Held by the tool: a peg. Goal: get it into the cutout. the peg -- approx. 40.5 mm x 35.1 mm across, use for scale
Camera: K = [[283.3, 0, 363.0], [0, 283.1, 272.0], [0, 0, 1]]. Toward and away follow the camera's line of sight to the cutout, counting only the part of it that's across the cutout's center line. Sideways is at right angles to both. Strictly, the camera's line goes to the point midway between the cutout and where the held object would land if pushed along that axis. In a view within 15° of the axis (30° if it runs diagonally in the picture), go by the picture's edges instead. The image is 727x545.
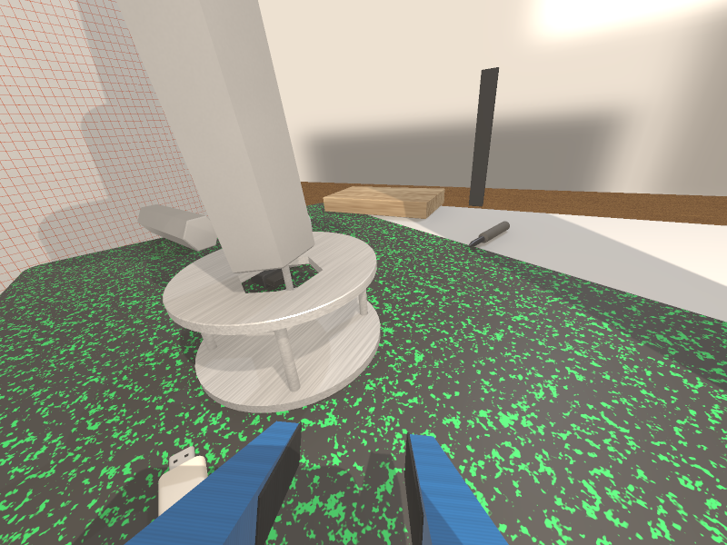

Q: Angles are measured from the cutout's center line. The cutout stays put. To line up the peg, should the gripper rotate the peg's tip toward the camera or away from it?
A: Rotate the tip 4° toward the camera.
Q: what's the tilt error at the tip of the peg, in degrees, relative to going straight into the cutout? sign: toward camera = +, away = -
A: -4°
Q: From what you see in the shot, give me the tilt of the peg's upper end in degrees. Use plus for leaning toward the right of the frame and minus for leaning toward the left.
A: -4°
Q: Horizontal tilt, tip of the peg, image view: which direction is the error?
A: Right
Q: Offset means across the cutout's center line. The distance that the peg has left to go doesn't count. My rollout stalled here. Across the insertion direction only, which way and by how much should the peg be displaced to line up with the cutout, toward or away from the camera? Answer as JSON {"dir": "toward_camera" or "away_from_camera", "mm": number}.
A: {"dir": "away_from_camera", "mm": 6.7}
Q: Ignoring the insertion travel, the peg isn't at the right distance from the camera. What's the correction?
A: Move it farther from the camera.
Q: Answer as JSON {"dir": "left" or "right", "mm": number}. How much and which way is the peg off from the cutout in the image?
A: {"dir": "left", "mm": 2.0}
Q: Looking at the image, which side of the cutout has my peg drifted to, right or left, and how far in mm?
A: Left, 2.0 mm
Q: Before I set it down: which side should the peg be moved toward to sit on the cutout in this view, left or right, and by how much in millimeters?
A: Right, 2.0 millimeters
